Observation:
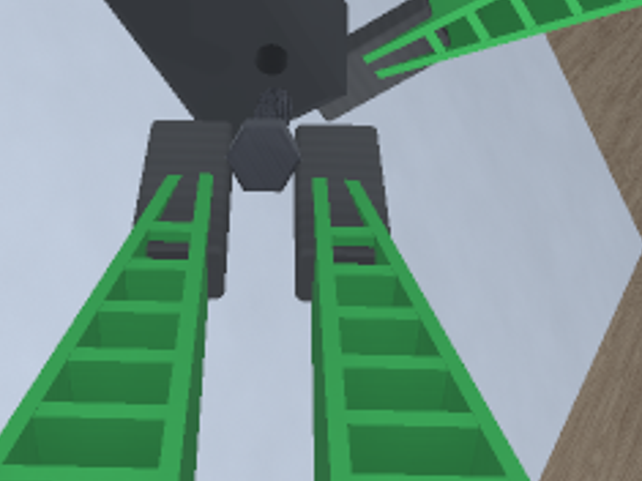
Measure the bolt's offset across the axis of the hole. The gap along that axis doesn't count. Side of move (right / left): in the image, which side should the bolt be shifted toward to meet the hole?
Left
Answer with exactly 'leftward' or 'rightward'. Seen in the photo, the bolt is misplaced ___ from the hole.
rightward
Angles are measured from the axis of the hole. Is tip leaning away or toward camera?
away
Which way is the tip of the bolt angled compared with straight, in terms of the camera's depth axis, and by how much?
Away from the camera, 21°
